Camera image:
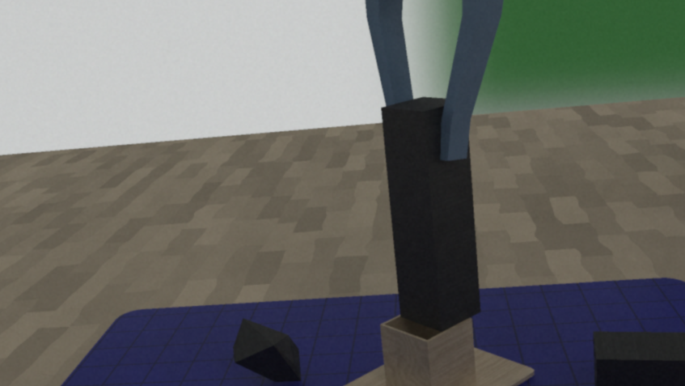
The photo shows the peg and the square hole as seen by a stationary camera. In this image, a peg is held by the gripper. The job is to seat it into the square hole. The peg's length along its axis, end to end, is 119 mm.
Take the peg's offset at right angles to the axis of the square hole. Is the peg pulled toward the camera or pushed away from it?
pushed
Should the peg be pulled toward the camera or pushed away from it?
pulled
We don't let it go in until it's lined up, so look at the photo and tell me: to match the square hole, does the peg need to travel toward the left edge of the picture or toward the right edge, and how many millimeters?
Toward the left edge, 8.4 mm
